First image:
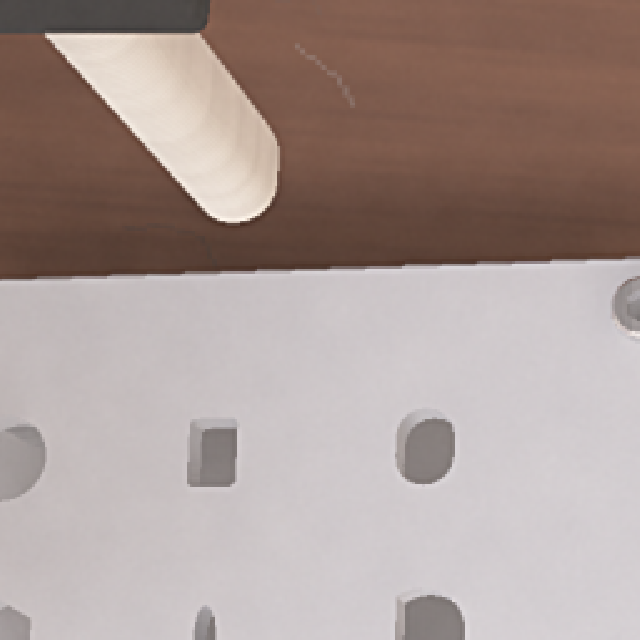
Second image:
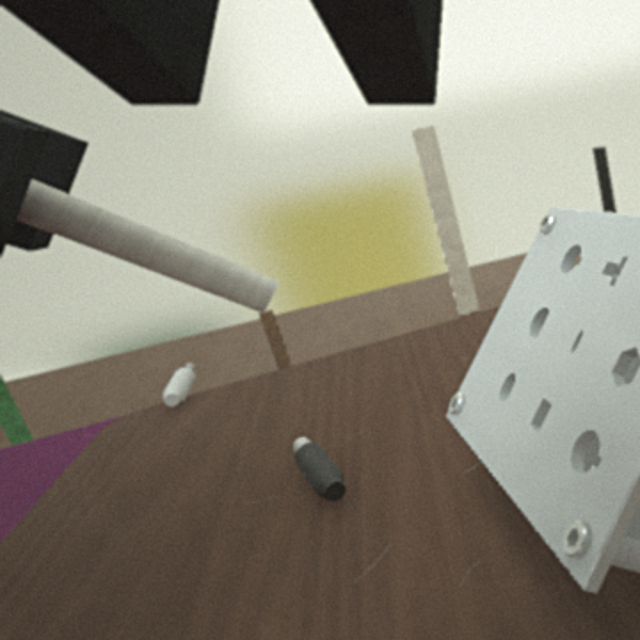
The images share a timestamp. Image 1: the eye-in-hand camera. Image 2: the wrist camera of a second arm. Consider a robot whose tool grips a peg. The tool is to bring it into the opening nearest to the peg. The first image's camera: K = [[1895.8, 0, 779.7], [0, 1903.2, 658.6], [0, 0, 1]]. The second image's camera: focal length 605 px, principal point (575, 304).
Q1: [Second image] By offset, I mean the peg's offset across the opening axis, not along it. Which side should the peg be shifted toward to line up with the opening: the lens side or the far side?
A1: the lens side
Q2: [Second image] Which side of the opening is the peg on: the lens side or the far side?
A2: the far side
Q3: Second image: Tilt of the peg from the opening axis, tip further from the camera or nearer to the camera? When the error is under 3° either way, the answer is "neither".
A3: neither
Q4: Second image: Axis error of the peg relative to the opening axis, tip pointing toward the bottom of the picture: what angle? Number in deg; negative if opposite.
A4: 0
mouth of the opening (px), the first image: (425, 446)
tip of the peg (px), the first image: (237, 169)
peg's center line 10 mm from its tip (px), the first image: (175, 93)
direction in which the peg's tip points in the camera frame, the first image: [0.08, 0.18, 0.98]
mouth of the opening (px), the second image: (507, 386)
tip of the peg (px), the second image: (270, 297)
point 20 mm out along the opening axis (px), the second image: (433, 356)
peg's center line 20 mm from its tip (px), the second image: (157, 252)
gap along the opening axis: 55.0 mm
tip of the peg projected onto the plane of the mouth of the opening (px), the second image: (501, 390)
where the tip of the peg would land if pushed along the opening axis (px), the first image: (444, 428)
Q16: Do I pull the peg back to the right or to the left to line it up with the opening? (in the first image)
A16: left
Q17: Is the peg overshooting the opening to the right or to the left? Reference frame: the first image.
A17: right
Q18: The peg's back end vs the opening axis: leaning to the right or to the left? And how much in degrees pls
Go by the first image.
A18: 1° left
